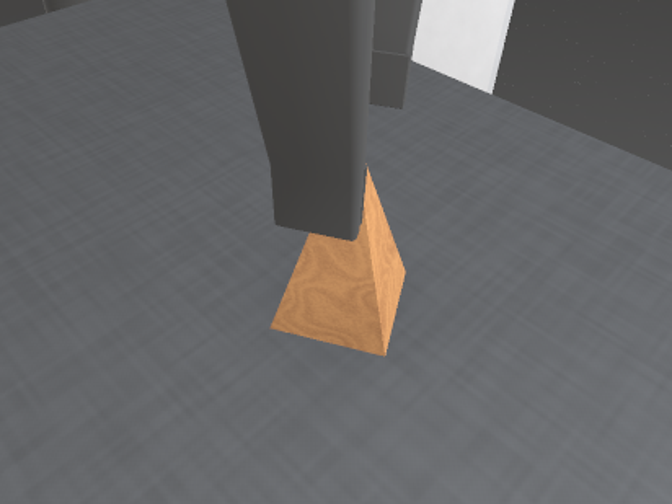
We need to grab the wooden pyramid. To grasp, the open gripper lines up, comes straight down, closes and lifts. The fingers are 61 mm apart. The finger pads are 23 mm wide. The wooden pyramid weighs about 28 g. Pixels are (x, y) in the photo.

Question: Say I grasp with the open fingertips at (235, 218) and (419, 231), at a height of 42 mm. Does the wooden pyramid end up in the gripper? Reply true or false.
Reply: true
